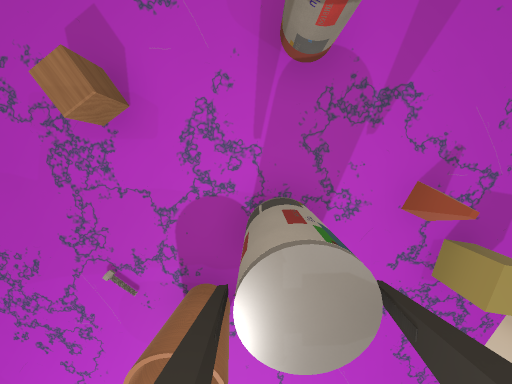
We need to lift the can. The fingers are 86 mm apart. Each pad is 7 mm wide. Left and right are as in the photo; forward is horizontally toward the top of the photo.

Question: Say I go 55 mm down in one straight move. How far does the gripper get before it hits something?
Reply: All the way
